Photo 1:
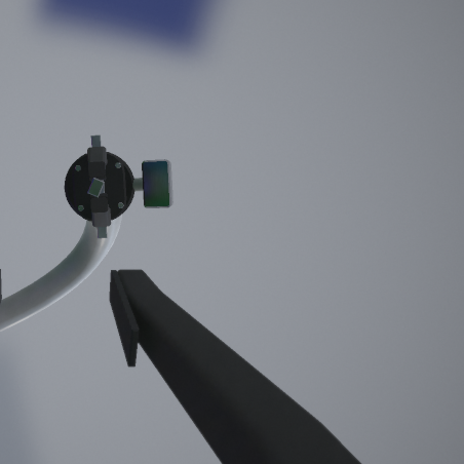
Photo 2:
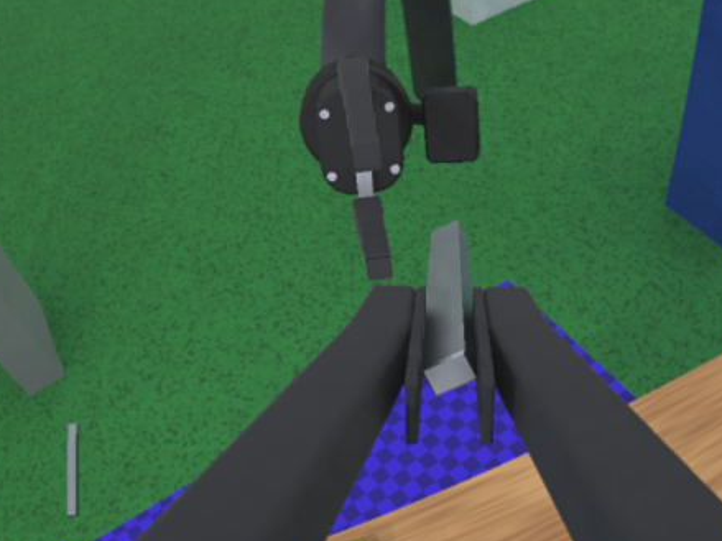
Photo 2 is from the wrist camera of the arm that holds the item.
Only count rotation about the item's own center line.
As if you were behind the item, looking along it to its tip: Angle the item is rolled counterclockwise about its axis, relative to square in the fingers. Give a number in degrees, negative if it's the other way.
26.6
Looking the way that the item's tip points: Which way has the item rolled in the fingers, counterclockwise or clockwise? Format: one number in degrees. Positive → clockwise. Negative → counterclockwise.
-26.6
